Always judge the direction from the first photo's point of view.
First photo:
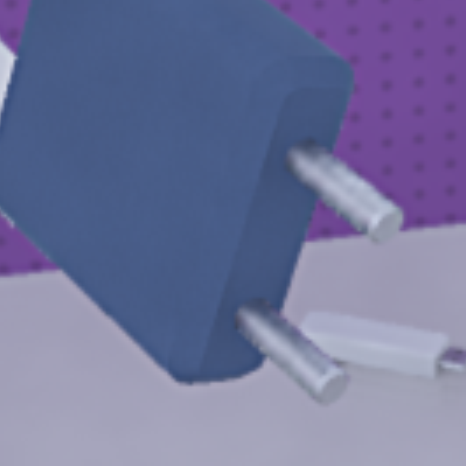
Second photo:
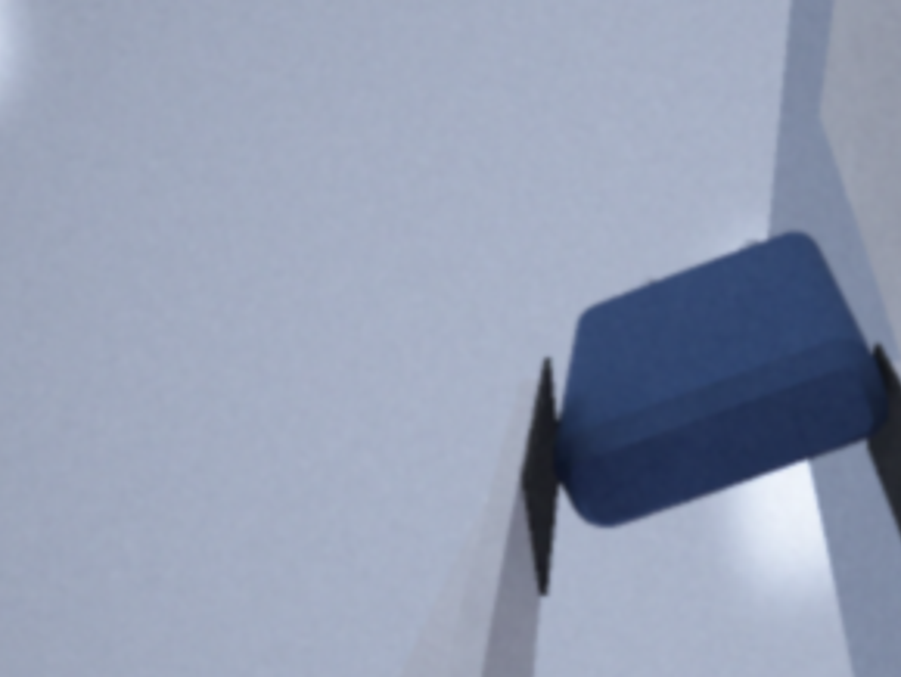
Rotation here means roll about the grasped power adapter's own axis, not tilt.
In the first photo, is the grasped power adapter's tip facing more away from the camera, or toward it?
toward

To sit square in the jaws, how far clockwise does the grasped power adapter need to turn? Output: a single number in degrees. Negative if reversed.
-20
